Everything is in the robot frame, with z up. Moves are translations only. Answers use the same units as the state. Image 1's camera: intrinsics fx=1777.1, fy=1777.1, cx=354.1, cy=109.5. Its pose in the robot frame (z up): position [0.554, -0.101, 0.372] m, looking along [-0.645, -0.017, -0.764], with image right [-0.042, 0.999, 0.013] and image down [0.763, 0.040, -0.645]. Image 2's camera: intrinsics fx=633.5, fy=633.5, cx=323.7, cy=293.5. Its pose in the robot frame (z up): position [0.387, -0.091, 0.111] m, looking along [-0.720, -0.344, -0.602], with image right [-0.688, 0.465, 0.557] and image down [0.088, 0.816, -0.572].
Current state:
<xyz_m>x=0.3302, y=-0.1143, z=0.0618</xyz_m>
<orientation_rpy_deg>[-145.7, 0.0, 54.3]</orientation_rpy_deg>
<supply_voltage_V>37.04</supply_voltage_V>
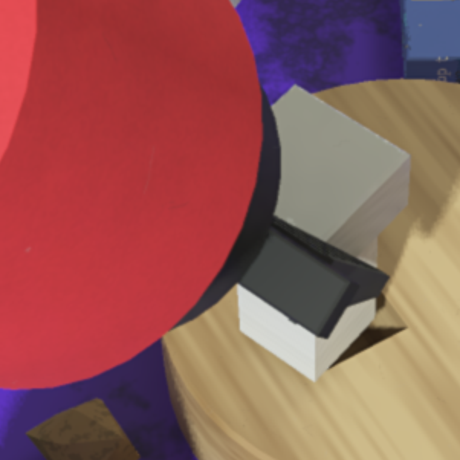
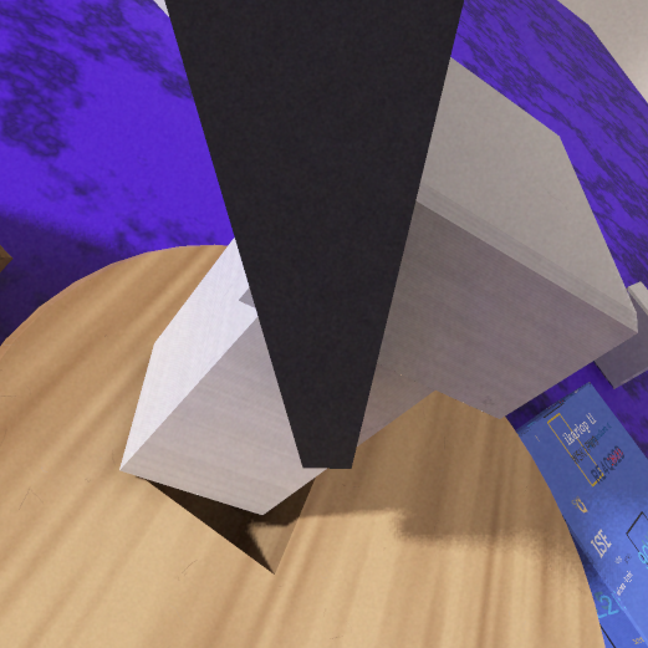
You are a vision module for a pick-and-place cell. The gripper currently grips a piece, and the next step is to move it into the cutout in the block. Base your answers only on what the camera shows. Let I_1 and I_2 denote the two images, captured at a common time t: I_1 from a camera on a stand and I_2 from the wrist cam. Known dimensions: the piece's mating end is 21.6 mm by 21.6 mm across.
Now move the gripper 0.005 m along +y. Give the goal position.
x=0.3302, y=-0.1093, z=0.0618
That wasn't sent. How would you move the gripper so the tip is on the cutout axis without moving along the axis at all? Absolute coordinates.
x=0.3253, y=-0.1072, z=0.0618
